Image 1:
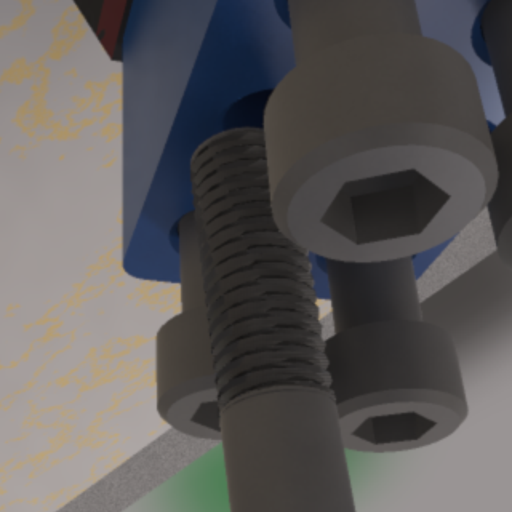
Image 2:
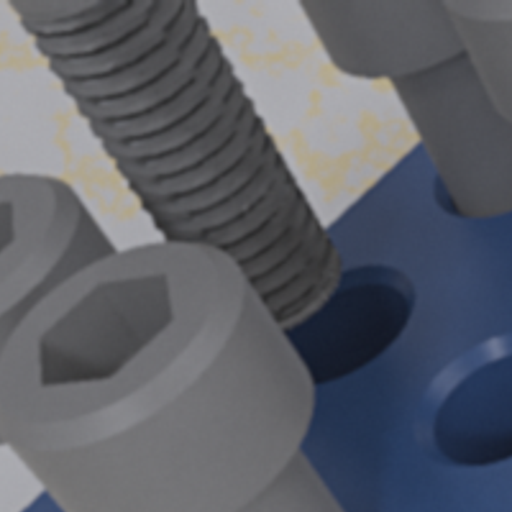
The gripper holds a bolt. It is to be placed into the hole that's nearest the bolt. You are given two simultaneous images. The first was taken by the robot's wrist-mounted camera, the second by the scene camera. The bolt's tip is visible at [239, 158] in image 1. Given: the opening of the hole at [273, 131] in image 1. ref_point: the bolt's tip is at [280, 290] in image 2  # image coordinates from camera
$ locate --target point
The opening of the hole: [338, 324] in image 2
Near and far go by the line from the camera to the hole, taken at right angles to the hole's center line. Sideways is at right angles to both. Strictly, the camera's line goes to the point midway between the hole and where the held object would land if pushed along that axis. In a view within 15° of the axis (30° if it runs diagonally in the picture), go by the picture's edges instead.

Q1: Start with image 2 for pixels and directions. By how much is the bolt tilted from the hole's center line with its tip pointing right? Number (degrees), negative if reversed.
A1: -1
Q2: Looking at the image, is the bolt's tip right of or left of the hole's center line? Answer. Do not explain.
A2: left
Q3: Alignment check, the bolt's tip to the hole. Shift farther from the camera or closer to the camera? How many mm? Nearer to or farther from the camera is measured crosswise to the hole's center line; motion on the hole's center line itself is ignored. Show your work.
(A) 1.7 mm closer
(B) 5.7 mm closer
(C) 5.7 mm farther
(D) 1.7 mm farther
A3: Image 2: tip at [280, 290], hole at [338, 324]
Image 1: tip at [239, 158], hole at [273, 131]
Let g be the gap along the axis, d the offset away from image 2's camera, and s the offset to the right in image 2
s ≈ -4.3 mm
In image 2 it looks 8.2 mm out along the axis: 0.84 g + 0.55 d + 0.01 s = 8.2
In image 1 it looks 4.2 mm out along the axis: 0.76 g - 0.44 d - 0.48 s = 4.2
Solving: g = 6.1 mm, d = 5.7 mm
Answer: B
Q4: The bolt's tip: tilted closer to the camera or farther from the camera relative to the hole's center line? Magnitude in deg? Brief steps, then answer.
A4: If it were straight, the bolt would be seen about 58° from end-on
It's seen about 55° from end-on
Its tail end leans 58 - 55 = 3° closer to the camera, so its tip points farther from the camera
Answer: farther, 3°
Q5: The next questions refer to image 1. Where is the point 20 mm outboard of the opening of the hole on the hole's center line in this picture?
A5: [281, 214]
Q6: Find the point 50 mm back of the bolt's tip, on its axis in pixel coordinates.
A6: [274, 392]
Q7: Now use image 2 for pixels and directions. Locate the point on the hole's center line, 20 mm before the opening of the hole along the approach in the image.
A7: [269, 215]
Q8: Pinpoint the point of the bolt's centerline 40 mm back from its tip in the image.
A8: [138, 59]
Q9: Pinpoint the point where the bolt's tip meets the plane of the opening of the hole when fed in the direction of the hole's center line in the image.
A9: [300, 321]
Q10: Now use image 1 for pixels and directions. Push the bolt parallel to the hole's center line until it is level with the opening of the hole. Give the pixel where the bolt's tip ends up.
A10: [237, 134]
